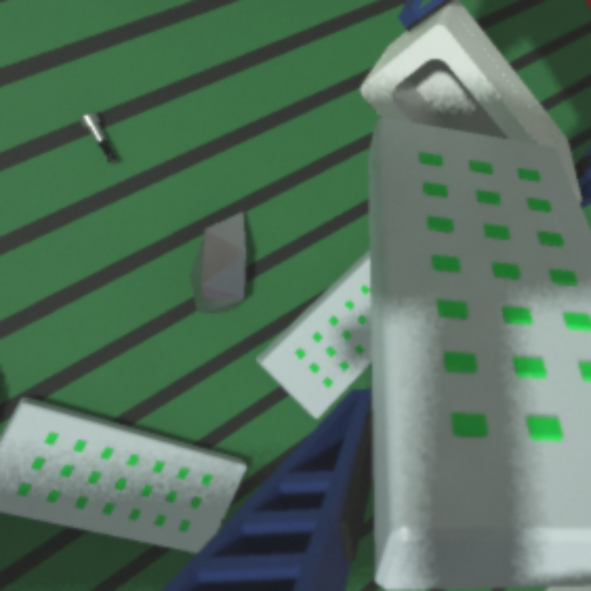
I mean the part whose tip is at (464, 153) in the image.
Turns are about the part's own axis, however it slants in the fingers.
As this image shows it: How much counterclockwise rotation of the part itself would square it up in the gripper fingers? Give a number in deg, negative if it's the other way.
19

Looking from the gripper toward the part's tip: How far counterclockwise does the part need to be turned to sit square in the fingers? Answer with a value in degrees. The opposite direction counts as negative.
19

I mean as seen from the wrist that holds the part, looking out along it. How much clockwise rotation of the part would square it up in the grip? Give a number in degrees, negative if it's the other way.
-19
